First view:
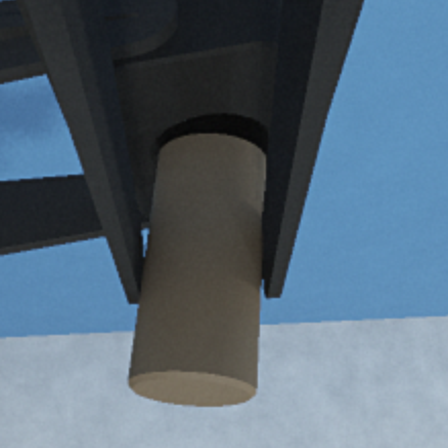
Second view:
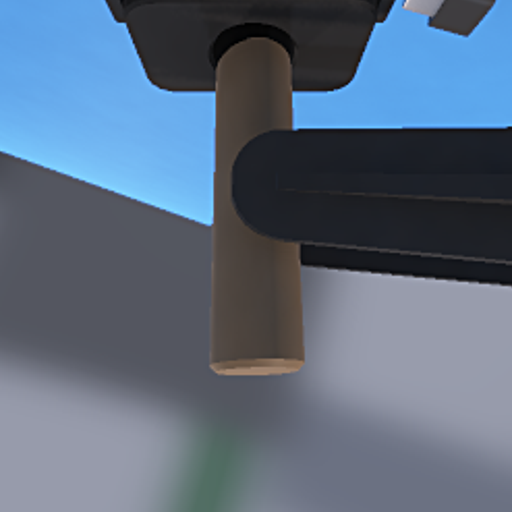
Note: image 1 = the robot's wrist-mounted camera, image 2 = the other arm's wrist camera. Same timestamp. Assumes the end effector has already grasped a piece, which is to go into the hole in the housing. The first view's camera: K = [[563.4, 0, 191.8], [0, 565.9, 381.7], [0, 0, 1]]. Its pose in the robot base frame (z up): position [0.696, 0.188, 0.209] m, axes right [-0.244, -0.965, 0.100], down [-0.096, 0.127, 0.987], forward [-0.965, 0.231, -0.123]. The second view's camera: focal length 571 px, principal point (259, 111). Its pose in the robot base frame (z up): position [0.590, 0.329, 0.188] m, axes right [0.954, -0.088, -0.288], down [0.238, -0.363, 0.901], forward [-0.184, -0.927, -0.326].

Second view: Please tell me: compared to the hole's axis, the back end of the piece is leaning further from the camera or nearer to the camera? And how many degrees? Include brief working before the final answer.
If it were straight, the piece would be seen about 64° from end-on
It's seen about 58° from end-on
Its back end leans 64 - 58 = 6° nearer to the camera, so its tip points further from the camera
=> Nearer, 6°

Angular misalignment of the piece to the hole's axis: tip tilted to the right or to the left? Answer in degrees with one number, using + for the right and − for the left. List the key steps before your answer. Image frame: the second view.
Tip at (253, 67)
50 mm back along its center line: (255, 287)
If it were straight, that would be at (253, 290)
The difference has a component of 1.7 px to the right
At about 5.05 px/mm, that's 1.7 / 5.05 = 0.3 mm
Its back end leans asin(0.3 / 50) = 0° that way
=> 0

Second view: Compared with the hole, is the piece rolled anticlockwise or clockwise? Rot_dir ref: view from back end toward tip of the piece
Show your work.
Across its tip, its midline runs from (221, 65) to (283, 69)
Matched to the hole, that would run from (221, 67) to (284, 67)
So it's rolled about 8° clockwise
=> Clockwise

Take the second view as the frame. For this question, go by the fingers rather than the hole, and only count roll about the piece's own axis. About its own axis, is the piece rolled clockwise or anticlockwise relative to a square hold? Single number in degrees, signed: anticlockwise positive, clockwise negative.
-1
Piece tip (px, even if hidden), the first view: (212, 157)
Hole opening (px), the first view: (211, 148)
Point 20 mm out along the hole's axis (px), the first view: (214, 210)
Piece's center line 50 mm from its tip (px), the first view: (196, 330)
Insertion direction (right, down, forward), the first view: [-0.02, -0.91, 0.40]
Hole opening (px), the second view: (253, 57)
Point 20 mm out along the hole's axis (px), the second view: (253, 137)
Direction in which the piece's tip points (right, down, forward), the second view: [-0.01, -0.89, 0.46]
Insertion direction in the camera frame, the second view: [-0.01, -0.93, 0.37]
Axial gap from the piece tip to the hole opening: 2.7 mm
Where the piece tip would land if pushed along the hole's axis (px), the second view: (252, 57)
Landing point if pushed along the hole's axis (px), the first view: (212, 149)

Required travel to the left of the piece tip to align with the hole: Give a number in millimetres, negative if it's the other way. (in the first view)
0.2
